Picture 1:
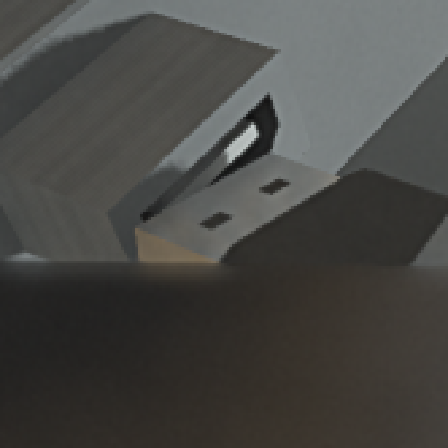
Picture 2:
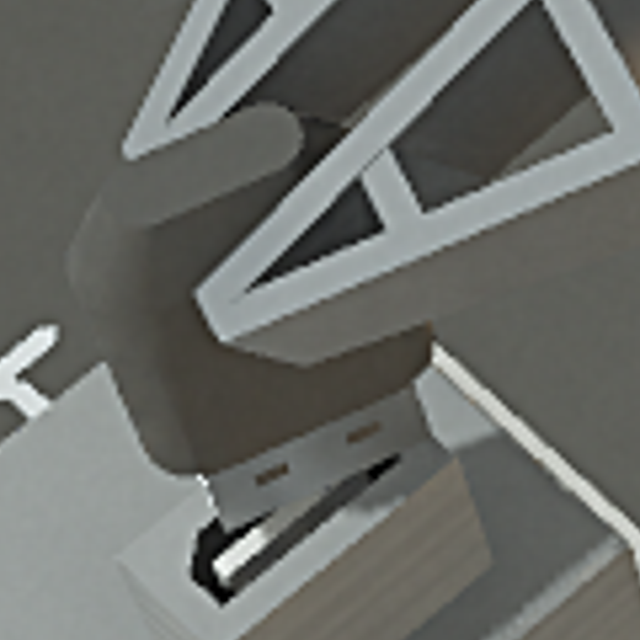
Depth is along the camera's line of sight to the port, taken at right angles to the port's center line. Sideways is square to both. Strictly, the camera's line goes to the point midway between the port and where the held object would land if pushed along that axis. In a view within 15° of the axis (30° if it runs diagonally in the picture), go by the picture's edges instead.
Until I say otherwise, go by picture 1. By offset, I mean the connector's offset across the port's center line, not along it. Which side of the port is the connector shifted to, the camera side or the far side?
The camera side, 1 mm.

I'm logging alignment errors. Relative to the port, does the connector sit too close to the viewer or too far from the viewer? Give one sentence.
It sits too close to the viewer.

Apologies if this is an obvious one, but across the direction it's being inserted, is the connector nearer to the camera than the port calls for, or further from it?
nearer

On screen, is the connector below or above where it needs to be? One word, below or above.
below

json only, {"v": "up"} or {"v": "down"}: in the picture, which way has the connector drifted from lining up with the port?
{"v": "down"}

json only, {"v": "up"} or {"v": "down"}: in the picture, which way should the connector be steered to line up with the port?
{"v": "up"}

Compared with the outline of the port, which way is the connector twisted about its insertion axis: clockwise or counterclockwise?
It's twisted clockwise.

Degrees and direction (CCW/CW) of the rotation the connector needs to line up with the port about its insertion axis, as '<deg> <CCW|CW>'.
17 CCW
